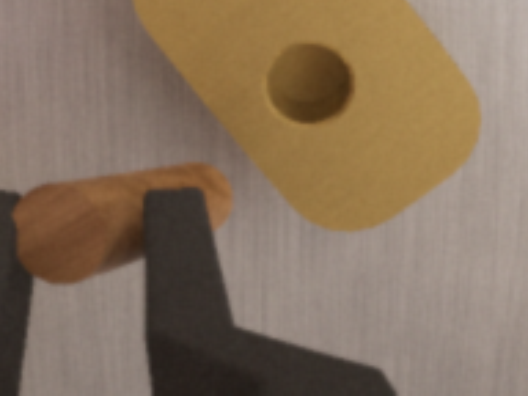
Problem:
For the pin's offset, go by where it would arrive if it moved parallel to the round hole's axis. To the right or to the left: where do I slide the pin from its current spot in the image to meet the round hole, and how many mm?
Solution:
To the right, 14.9 mm
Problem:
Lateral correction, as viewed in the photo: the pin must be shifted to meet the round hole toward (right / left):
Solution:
Right
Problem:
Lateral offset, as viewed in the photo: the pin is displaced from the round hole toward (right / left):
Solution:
Left
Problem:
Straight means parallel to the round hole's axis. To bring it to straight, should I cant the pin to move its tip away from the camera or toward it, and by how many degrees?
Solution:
Tip toward the camera, 14°
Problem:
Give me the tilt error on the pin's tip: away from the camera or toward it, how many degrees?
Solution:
Away from the camera, 14°
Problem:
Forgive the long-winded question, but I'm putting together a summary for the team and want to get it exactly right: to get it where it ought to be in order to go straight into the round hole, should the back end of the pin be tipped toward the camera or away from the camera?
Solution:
Away
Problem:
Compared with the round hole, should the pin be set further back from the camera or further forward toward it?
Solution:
Further forward
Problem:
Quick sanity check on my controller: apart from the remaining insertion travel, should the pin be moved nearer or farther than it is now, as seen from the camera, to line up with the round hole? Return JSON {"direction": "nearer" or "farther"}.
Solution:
{"direction": "nearer"}
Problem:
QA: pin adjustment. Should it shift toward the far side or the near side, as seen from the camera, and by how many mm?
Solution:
Near side, 19.1 mm
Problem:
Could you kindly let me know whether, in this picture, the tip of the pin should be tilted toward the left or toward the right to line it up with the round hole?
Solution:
The tip should be tilted toward the left.
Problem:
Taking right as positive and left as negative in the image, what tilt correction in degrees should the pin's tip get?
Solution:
-16°
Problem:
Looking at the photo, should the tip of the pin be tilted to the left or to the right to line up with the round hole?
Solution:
To the left.
